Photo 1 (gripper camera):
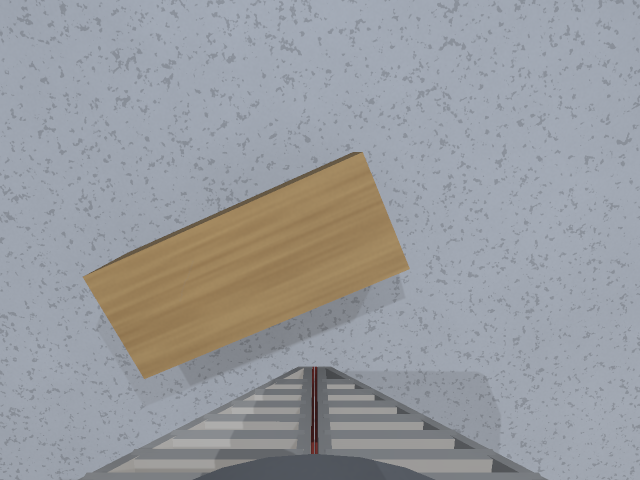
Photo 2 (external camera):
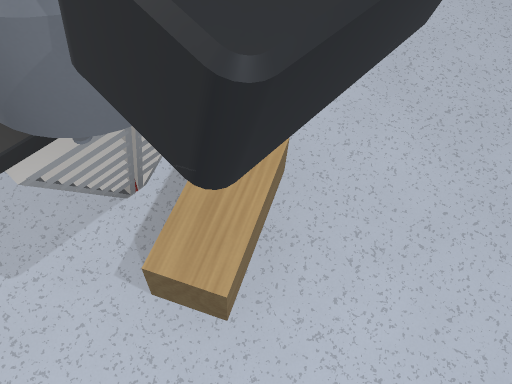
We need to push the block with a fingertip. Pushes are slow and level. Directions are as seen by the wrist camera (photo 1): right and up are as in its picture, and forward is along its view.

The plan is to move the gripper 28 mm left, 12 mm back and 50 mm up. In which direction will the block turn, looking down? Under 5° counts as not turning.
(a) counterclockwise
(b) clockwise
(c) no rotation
b

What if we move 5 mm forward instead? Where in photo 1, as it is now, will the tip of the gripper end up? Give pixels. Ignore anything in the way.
(314, 374)

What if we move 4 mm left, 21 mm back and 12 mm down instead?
(296, 462)
